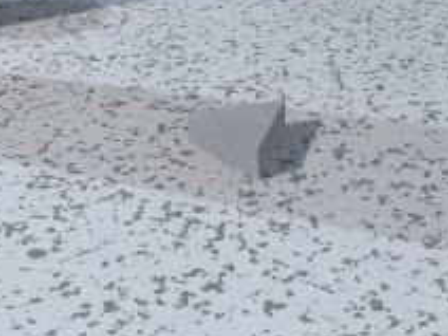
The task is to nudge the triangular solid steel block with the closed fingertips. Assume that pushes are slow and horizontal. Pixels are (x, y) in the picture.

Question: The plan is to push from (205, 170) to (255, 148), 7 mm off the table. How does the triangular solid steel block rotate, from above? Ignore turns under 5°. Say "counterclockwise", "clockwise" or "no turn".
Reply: counterclockwise
